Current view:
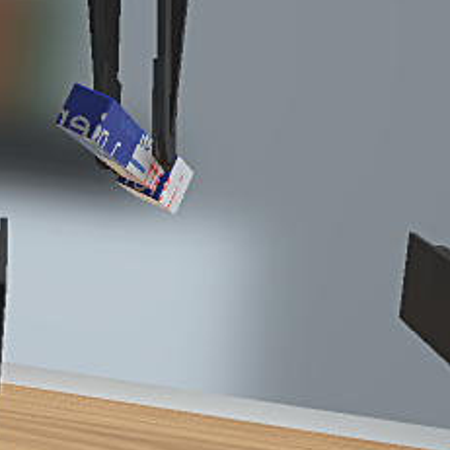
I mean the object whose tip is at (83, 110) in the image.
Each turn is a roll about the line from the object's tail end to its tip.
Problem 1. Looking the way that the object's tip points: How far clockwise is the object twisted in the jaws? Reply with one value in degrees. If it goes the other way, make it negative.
-26
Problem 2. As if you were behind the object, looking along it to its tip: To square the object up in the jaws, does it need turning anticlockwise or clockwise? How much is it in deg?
Clockwise, 26°
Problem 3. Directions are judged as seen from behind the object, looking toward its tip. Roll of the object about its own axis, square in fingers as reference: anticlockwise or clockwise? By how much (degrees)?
Anticlockwise, 26°
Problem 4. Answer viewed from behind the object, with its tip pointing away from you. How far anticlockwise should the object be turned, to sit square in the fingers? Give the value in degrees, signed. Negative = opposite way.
-26
